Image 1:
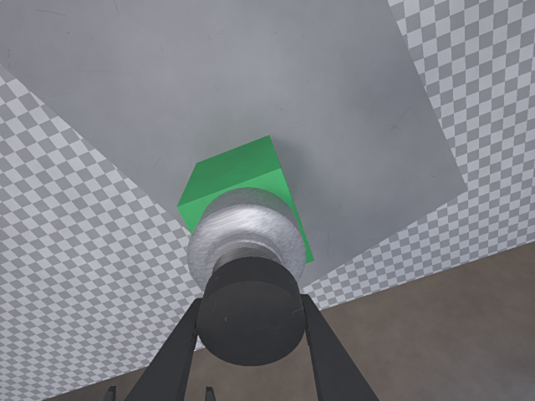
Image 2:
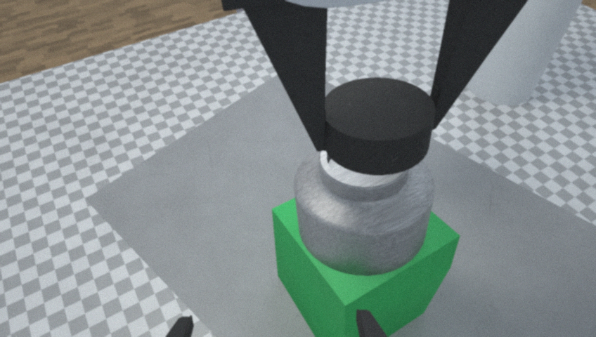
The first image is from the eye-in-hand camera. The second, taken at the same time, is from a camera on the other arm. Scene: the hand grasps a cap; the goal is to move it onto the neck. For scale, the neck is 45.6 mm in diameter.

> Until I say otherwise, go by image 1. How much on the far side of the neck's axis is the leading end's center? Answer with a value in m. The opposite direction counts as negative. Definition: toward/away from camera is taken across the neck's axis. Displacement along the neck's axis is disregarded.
+0.004
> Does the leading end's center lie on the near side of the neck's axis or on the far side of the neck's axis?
Far side
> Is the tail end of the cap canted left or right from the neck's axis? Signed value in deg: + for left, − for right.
0
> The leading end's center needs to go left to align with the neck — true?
Yes
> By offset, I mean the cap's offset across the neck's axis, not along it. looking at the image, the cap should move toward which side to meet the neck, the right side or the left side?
the left side
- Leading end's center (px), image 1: (252, 297)
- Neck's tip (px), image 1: (245, 276)
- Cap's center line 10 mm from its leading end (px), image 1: (251, 311)
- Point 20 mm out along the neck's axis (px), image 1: (243, 301)
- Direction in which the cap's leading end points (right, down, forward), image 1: [-0.03, -0.34, 0.94]
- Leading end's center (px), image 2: (375, 140)
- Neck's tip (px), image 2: (363, 156)
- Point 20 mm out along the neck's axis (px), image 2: (364, 124)
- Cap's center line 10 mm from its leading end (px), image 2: (376, 123)
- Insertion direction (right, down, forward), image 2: [0.08, 0.74, 0.67]
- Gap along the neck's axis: 0.013 m
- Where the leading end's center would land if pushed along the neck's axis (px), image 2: (373, 159)
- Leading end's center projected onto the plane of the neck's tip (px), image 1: (252, 282)
